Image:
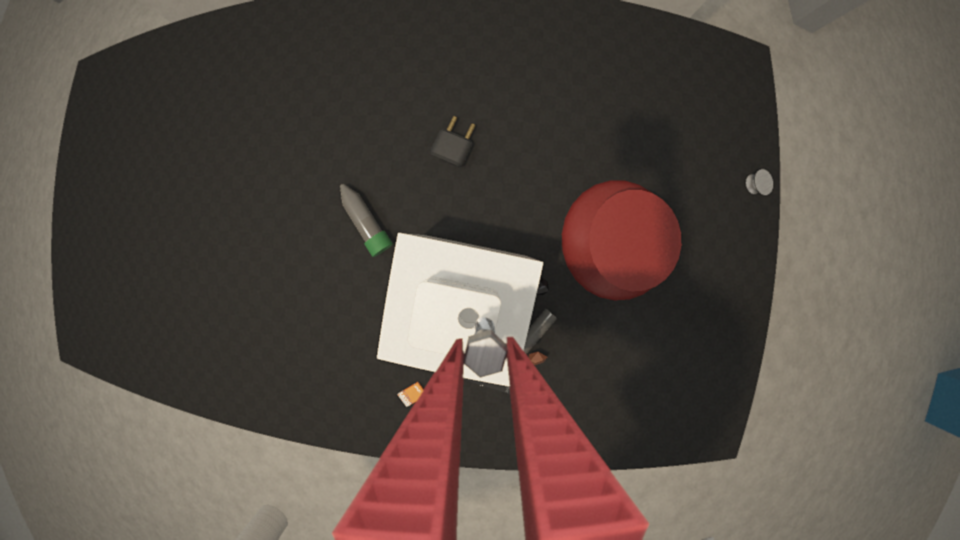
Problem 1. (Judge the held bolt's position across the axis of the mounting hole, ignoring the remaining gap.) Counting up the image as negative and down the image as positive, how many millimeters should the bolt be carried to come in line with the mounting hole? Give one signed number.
-3.3 mm

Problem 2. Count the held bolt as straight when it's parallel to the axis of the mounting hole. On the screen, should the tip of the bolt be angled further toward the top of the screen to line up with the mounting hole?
No

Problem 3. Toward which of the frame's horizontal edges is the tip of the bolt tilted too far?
Toward the top edge

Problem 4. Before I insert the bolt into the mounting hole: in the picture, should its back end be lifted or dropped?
Lifted

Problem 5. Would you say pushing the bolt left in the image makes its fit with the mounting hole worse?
No

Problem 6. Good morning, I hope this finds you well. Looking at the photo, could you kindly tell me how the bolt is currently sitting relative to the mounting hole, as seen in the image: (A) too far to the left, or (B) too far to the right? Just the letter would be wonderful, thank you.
B
